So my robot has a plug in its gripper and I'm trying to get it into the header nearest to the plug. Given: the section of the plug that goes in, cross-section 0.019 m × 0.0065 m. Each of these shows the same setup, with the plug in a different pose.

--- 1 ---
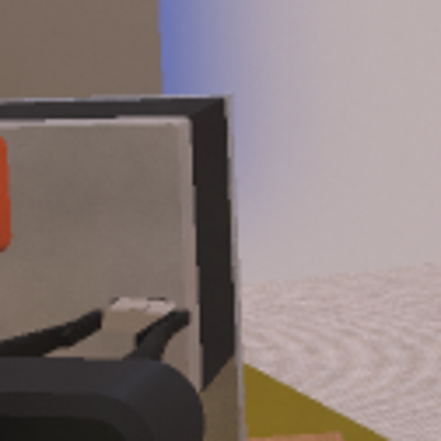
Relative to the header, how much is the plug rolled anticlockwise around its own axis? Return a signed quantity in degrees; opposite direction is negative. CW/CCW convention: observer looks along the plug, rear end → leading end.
-7

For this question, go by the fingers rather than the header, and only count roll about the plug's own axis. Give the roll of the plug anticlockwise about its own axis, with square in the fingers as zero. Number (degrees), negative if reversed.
-6

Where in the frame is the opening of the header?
(138, 308)

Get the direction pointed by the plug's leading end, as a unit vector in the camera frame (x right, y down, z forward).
[0.10, -0.05, 0.99]

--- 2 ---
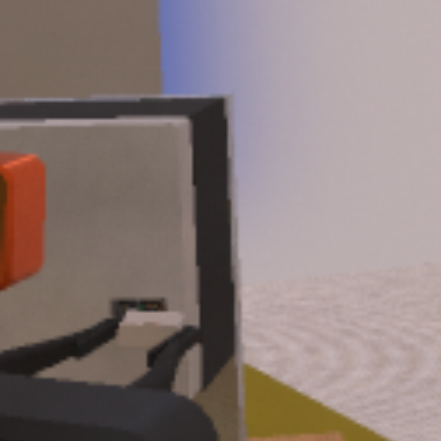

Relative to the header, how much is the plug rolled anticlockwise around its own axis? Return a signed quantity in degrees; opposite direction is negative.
-5

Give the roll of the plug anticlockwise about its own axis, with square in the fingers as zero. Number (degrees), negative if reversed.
0

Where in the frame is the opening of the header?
(138, 308)

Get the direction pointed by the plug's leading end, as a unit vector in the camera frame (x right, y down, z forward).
[0.00, -0.08, 1.00]
